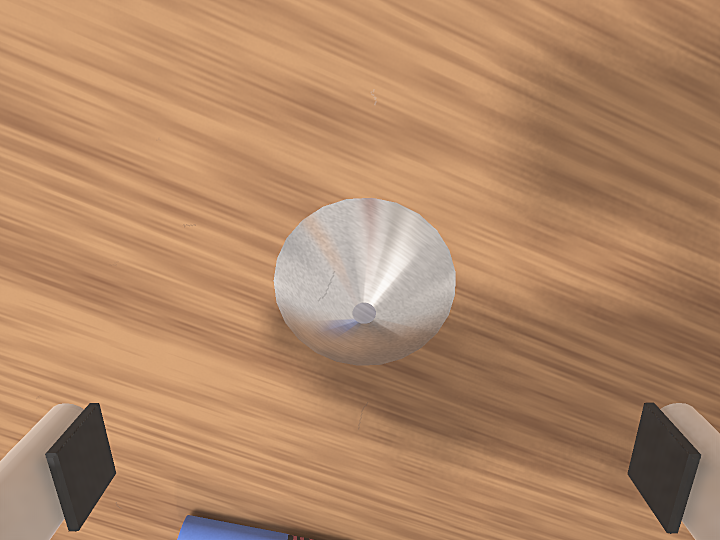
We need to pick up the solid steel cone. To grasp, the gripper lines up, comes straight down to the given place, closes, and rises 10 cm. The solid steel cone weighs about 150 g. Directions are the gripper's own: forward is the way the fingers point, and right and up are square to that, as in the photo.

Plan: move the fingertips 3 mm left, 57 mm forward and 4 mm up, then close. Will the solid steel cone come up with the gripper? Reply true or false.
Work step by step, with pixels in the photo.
Open fingertips: [191, 299] and [529, 298]
Their height above the table: 10 mm
Way in: clear.
The fingers overlap it by 9 mm from their tips.
They meet a corner or a slope.
That's too steep for friction to hold.
Answer: false

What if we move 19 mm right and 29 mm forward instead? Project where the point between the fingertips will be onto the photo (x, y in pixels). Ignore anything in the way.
[445, 360]

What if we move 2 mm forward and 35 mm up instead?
[368, 268]
